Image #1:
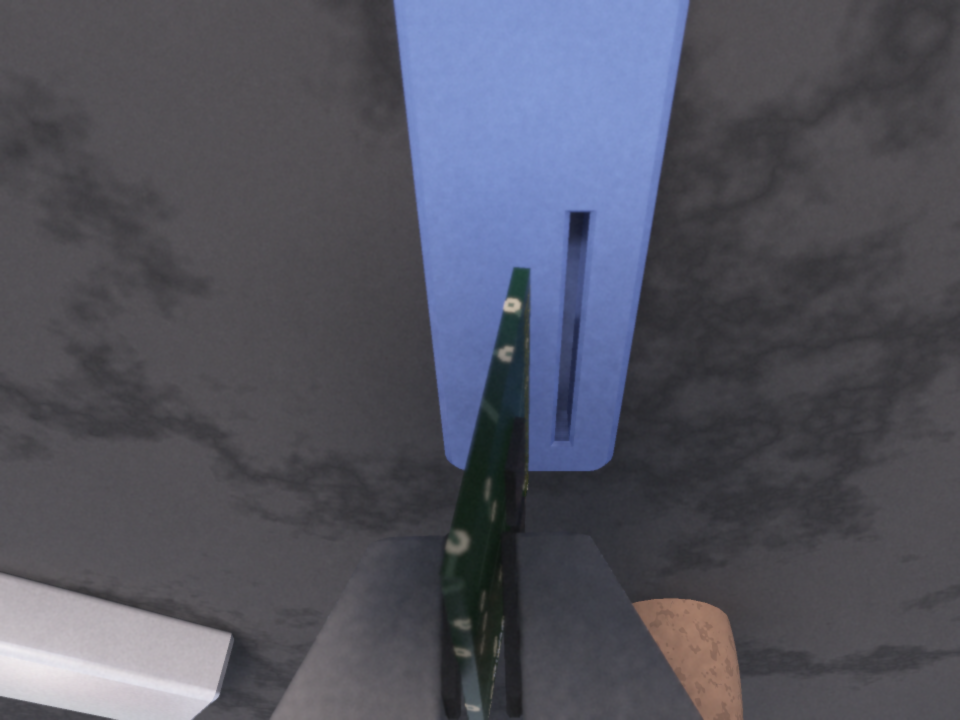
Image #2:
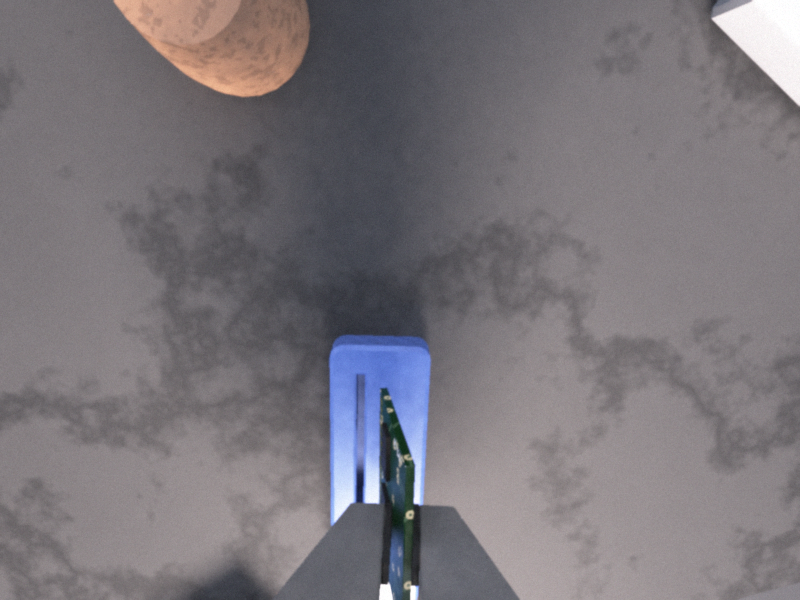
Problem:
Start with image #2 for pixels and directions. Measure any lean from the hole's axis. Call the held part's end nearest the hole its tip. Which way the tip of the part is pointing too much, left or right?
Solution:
It points too much to the left.

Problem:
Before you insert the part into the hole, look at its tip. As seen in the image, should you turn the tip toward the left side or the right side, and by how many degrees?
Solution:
The right side, 9 degrees

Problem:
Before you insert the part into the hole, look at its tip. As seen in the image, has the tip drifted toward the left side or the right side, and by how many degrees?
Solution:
The left side, 9 degrees

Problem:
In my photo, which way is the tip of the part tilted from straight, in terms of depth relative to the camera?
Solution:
Away from the camera

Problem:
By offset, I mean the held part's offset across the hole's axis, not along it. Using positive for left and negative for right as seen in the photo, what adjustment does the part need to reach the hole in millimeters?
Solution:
+5.6 mm

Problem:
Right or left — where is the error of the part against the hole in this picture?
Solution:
Right

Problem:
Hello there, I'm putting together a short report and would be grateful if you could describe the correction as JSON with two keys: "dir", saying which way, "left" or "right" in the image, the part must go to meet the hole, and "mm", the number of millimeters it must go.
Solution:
{"dir": "left", "mm": 5.6}
